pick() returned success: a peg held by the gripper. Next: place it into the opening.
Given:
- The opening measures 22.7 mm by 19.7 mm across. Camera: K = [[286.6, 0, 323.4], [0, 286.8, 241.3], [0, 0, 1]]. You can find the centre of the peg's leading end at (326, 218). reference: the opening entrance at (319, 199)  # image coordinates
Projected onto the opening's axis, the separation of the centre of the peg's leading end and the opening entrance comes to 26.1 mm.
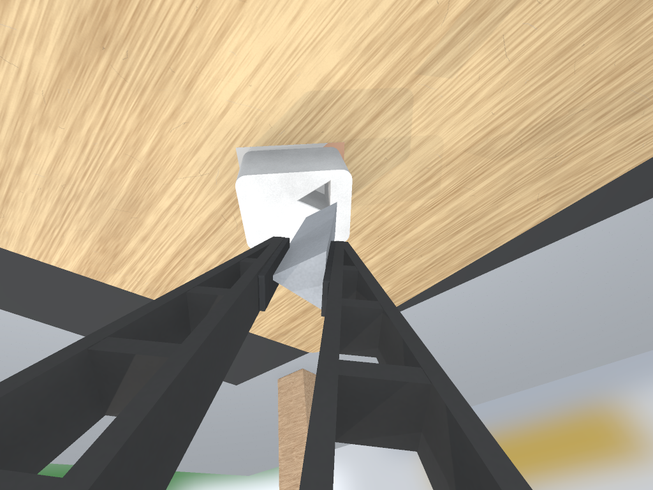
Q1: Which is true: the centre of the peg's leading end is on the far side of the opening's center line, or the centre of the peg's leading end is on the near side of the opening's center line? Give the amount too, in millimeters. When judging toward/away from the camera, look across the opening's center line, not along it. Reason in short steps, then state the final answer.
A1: Tip at (326, 218), opening at (319, 199)
Gap along the axis ≈ 26.1 mm
Pushed straight in, it lands at (320, 196)
Its miss has a component of 2.9 px to the near side
Scale that way ≈ 1.48 px/mm
Offset = 2.9 / 1.48 = 2.0 mm
So: Near side, 2.0 mm

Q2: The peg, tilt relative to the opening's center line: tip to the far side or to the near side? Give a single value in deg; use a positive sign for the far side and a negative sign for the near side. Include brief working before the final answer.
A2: Tip at (326, 218)
50 mm back along its center line: (315, 250)
If it were straight, that would be at (343, 285)
The difference has a component of 34.1 px to the near side
At about 1.98 px/mm, that's 34.1 / 1.98 = 17.2 mm
Its tail end leans asin(17.2 / 50) = 20° that way, so its tip points to the far side
So: 20
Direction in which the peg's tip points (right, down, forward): [0.08, -0.31, 0.95]
